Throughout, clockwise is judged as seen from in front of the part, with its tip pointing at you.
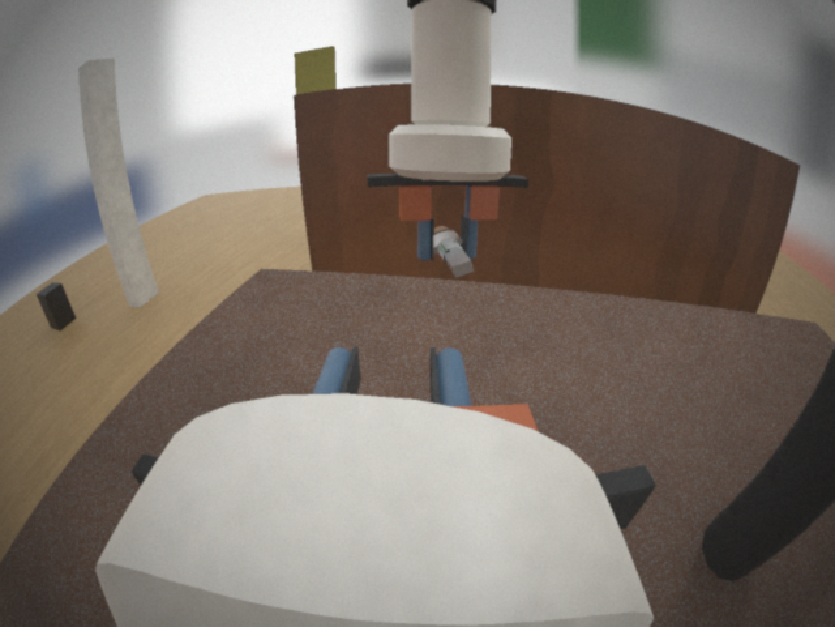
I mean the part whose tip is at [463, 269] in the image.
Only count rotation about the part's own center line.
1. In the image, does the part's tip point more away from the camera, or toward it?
Toward
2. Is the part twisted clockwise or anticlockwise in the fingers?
Anticlockwise
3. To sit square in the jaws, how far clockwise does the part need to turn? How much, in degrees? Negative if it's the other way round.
20
